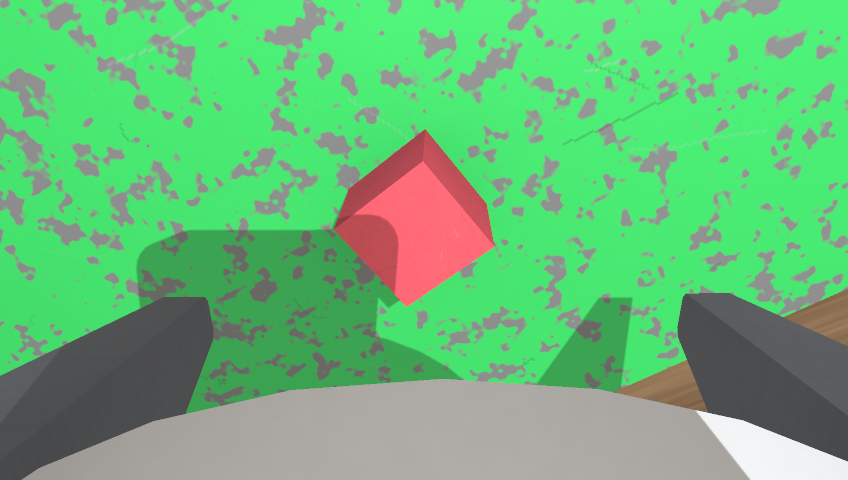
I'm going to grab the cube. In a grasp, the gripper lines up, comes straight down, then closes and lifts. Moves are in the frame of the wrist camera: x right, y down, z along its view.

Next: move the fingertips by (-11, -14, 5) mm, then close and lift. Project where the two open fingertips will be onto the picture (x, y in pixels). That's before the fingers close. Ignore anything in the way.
(161, 236) and (607, 231)

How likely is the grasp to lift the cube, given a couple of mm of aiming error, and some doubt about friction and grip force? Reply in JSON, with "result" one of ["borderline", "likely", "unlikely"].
{"result": "borderline"}

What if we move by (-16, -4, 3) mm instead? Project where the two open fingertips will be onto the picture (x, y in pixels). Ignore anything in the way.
(127, 288) and (581, 285)

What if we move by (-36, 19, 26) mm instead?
(86, 390) and (460, 389)

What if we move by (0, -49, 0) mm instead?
(210, 29) and (679, 20)

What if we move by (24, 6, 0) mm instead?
(351, 348) and (823, 346)
